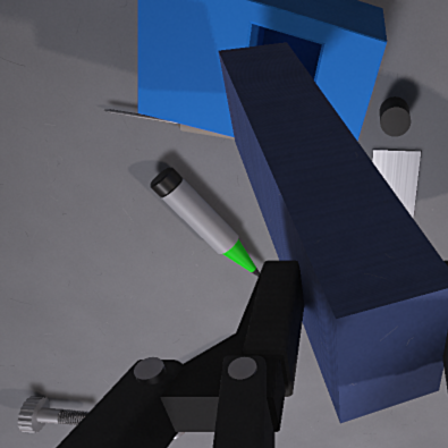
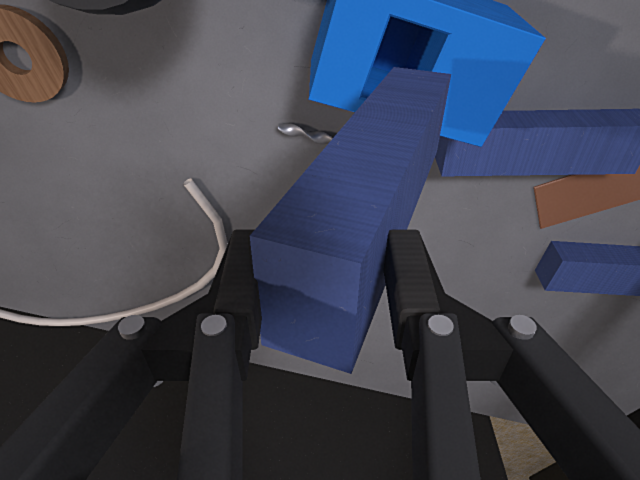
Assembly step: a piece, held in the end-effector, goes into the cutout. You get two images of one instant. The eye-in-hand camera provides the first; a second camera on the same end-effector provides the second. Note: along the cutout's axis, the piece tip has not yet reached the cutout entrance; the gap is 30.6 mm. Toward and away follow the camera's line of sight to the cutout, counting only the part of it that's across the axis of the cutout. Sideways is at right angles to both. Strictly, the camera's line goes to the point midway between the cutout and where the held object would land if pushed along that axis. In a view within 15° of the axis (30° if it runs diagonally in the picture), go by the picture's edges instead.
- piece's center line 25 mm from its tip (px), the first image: (276, 127)

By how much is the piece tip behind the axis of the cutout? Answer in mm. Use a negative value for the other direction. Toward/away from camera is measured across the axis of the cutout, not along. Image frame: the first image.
-5

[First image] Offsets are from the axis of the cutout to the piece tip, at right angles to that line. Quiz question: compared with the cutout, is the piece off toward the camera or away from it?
Toward it
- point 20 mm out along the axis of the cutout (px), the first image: (271, 100)

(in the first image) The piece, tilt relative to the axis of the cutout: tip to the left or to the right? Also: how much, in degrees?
20 deg left

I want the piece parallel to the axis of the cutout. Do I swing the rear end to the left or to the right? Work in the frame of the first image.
left
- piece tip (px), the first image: (259, 94)
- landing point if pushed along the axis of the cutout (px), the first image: (271, 66)

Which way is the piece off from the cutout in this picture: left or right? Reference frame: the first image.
left

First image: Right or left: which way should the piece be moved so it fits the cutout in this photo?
right
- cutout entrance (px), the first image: (278, 82)

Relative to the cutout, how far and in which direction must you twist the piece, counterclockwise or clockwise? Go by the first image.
Twist it 16° clockwise.

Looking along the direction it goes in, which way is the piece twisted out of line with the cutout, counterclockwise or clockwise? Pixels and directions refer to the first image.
It's twisted 16° counterclockwise out of line.
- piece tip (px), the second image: (416, 110)
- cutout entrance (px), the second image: (403, 68)
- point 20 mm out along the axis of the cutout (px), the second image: (409, 85)
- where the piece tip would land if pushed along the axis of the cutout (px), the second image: (405, 81)
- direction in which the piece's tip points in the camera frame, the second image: [0.35, -0.56, 0.75]
